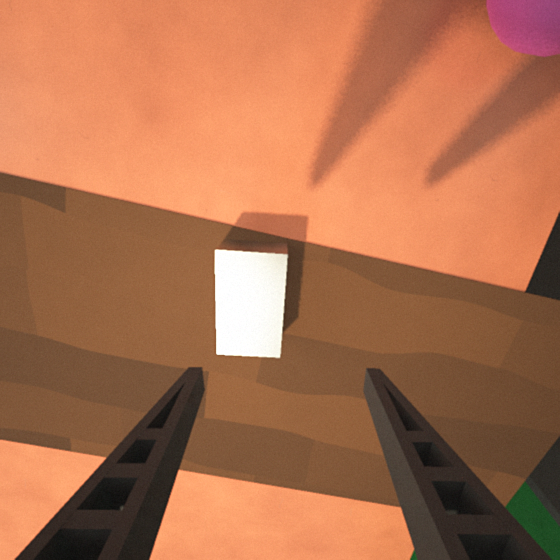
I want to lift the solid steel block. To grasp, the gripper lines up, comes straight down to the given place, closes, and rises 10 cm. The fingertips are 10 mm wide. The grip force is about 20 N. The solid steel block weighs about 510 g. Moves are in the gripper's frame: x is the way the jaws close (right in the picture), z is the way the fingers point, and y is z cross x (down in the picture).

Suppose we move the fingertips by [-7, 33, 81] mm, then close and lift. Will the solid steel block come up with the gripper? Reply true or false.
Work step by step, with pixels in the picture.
Open fingertips: [229, 335] and [315, 336]
Their height above the table: 14 mm
Way in: a finger hits the solid steel block at [217, 338].
Answer: false

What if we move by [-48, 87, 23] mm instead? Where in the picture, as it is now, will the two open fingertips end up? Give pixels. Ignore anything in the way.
[139, 481] and [244, 483]

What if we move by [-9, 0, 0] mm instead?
[178, 378] and [339, 379]

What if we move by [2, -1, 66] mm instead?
[237, 298] and [338, 298]
